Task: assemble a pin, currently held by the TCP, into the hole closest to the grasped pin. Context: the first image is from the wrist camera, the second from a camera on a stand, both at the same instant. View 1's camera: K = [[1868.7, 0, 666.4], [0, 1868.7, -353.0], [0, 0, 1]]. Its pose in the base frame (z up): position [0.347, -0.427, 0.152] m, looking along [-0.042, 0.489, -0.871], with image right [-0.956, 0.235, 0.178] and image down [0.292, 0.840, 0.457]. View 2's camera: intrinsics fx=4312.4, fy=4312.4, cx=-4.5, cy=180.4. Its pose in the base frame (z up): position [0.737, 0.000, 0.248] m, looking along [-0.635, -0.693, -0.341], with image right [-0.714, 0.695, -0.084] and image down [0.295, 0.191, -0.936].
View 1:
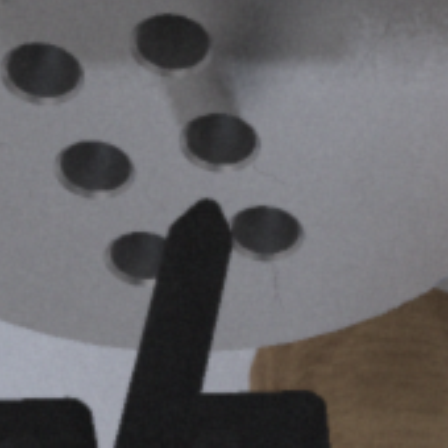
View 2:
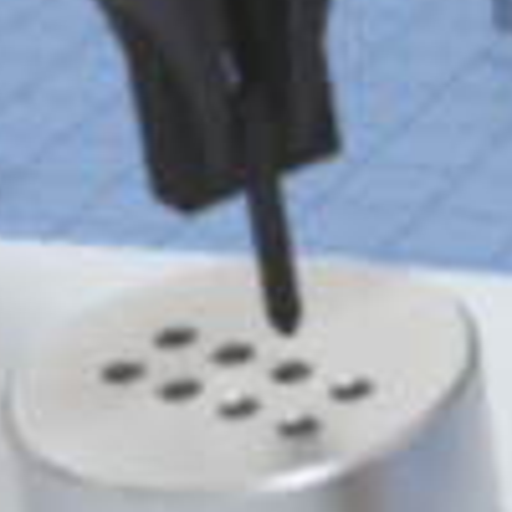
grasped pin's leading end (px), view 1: (207, 206)
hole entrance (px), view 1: (219, 143)
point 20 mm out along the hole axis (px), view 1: (168, 368)
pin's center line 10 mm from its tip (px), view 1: (180, 322)
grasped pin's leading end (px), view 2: (288, 335)
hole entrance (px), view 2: (291, 371)
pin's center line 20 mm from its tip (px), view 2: (263, 192)
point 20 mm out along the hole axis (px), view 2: (266, 227)
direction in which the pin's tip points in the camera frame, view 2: [0.18, 0.87, 0.46]
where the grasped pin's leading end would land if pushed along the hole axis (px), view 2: (295, 373)
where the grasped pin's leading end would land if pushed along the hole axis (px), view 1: (220, 151)
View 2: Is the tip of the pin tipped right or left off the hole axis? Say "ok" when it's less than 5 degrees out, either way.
ok
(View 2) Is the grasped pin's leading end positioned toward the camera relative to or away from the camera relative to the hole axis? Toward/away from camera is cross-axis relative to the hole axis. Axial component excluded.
toward
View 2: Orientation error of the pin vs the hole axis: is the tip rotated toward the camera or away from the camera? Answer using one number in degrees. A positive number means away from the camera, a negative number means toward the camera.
1.9
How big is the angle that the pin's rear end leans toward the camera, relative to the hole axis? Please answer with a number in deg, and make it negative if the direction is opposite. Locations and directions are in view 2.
1.9
